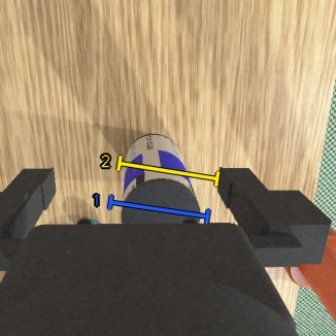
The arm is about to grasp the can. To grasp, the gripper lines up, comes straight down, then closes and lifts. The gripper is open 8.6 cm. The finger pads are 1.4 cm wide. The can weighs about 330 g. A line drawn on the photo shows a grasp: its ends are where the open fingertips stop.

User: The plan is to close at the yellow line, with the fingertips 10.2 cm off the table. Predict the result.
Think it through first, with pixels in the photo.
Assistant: Open fingertips: [119, 163] and [217, 178]
Way in: clear.
The fingers overlap it by 2.0 cm from their tips.
They meet a corner or a slope.
That's too steep for friction to hold.
Answer: It slips out as the fingers close.
